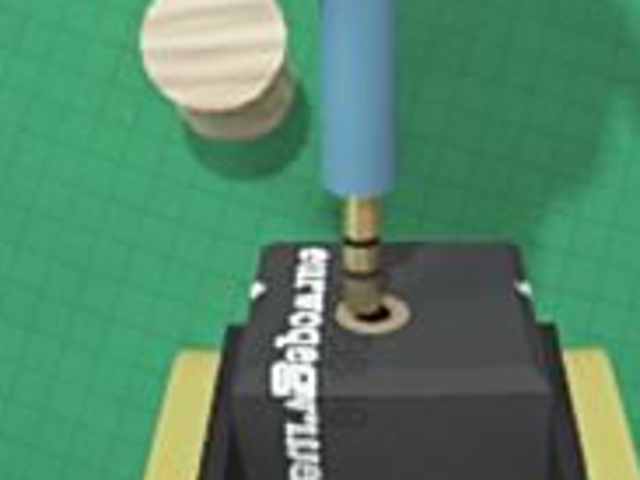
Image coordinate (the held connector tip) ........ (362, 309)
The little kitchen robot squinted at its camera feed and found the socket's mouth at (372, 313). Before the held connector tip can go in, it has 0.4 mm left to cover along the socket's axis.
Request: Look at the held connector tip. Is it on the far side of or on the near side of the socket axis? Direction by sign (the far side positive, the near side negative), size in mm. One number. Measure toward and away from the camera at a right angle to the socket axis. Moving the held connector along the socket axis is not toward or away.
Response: 0.2
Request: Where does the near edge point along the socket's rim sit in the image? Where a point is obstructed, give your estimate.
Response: (372, 323)
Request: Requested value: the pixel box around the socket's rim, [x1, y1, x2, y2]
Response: [353, 303, 391, 323]
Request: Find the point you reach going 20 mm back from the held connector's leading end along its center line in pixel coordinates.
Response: (359, 121)
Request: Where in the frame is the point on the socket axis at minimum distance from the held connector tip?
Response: (372, 310)
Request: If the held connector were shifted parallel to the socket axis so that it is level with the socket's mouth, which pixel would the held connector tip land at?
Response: (362, 312)
